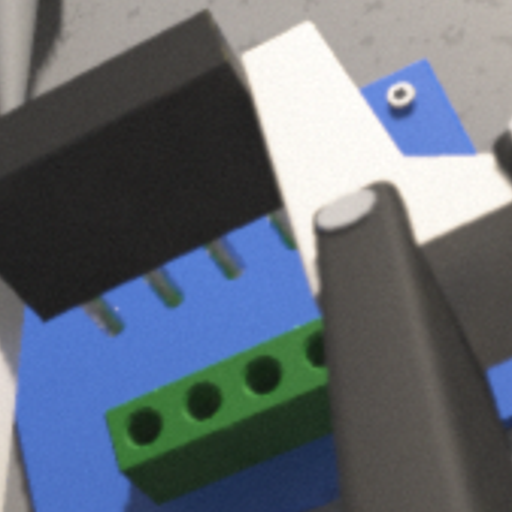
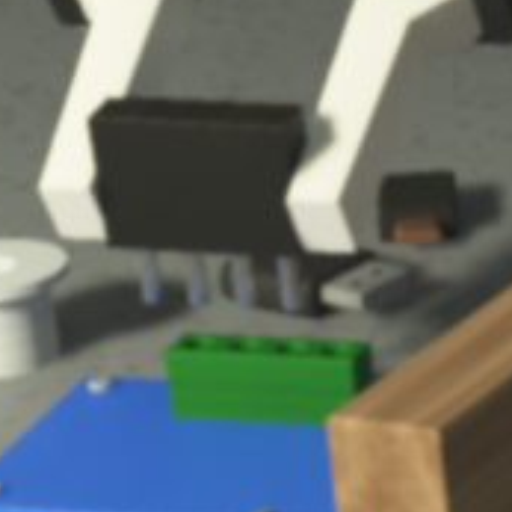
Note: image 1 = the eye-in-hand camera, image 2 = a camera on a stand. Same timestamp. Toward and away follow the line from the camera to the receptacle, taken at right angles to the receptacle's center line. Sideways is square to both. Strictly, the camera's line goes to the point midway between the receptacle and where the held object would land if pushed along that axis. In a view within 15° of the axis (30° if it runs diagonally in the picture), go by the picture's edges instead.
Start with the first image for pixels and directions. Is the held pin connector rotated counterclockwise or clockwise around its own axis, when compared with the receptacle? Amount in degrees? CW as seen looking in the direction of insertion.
Counterclockwise, 1 deg
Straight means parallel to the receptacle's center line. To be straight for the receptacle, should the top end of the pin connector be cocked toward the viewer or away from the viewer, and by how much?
Toward the viewer, 5°
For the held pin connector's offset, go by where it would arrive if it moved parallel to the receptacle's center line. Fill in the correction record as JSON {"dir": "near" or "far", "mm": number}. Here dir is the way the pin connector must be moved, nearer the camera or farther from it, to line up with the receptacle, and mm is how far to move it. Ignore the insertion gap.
{"dir": "near", "mm": 7.2}
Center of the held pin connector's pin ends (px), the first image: (203, 283)
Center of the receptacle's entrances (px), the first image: (231, 389)
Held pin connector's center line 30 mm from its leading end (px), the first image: (89, 132)
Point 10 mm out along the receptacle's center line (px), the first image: (202, 355)
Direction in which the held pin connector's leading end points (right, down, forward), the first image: [0.44, 0.57, 0.69]
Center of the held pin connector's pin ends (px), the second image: (223, 302)
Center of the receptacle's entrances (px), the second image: (267, 346)
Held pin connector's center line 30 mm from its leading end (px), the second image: (197, 133)
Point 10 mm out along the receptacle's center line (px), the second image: (260, 289)
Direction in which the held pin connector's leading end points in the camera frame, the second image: [0.03, 0.86, 0.51]
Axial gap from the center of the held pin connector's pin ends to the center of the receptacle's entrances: 10.8 mm
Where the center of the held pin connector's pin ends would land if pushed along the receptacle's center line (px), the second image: (231, 364)
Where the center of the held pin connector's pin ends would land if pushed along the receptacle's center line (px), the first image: (234, 322)
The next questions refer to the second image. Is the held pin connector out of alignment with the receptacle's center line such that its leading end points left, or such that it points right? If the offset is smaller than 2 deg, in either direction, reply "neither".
neither
